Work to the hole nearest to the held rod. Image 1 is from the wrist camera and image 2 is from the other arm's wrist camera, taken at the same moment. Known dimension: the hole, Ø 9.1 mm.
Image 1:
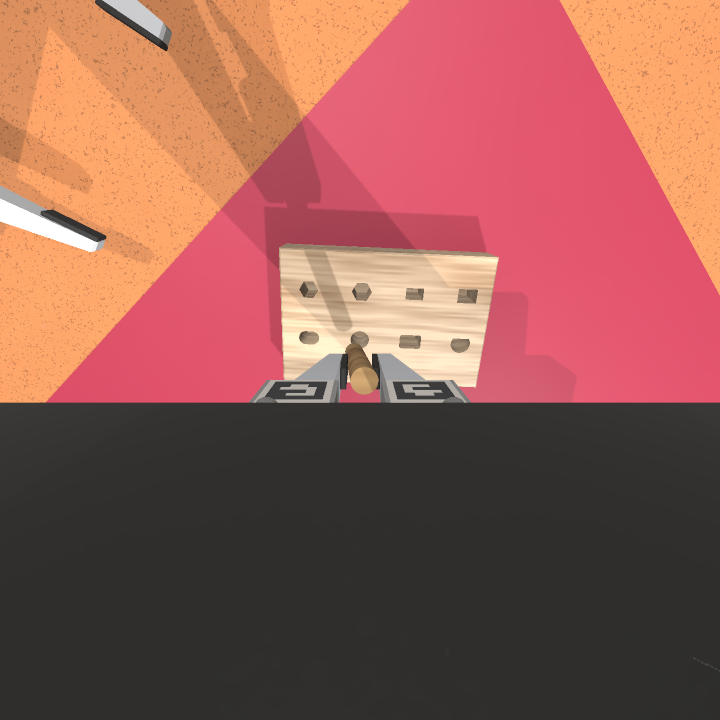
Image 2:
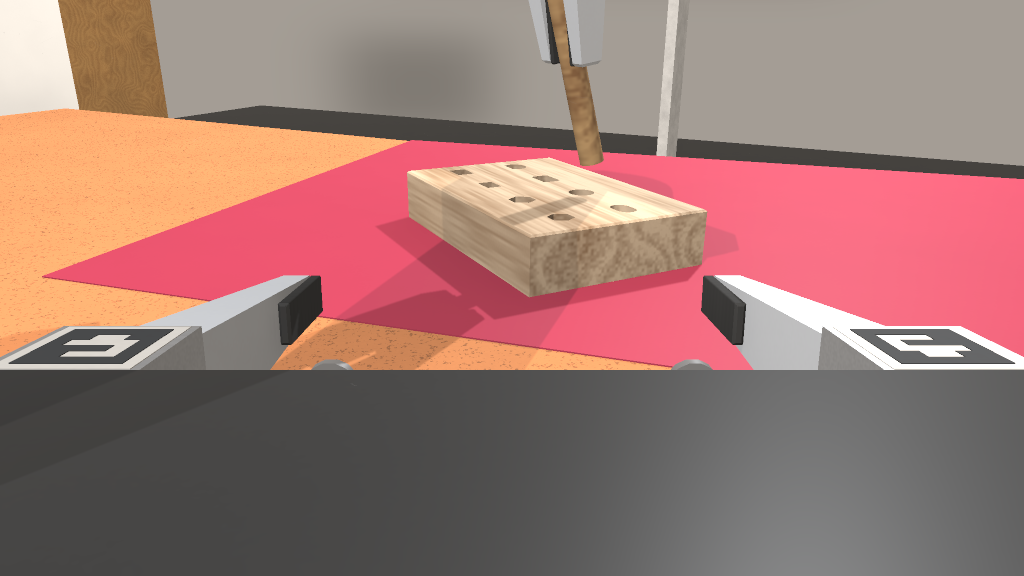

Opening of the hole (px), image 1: (359, 339)
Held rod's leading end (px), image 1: (354, 351)
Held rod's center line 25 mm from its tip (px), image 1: (356, 359)
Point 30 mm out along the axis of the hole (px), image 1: (359, 363)
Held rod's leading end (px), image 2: (591, 161)
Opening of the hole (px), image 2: (581, 192)
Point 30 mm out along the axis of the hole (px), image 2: (585, 106)
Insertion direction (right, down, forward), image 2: [-0.01, 0.93, 0.36]
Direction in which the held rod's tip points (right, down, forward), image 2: [0.23, 0.88, 0.41]
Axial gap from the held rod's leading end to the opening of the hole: 11.2 mm
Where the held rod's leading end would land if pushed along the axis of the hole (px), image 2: (590, 193)
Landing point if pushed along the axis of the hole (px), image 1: (354, 343)
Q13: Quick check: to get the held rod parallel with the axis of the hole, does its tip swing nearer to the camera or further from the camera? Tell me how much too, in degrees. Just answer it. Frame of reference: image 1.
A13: 14 degrees nearer
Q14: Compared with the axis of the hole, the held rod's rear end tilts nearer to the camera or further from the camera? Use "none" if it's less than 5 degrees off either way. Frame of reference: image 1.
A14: Nearer
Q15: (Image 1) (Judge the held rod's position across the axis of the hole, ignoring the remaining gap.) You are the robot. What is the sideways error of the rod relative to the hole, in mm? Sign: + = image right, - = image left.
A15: -2.6 mm
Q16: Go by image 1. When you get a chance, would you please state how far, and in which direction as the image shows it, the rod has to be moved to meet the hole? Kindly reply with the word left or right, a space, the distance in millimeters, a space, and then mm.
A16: right 2.6 mm
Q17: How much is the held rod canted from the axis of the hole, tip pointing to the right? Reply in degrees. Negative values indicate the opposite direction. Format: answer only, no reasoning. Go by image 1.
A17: -3
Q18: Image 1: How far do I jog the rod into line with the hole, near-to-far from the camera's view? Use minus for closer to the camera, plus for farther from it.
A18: -2.1 mm
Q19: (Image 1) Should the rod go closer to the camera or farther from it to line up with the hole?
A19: Closer
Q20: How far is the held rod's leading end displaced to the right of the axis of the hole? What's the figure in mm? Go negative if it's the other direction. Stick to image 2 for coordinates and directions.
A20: 3.2
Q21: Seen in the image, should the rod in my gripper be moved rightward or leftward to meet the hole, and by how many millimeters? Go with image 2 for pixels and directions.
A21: Leftward, 3.2 mm
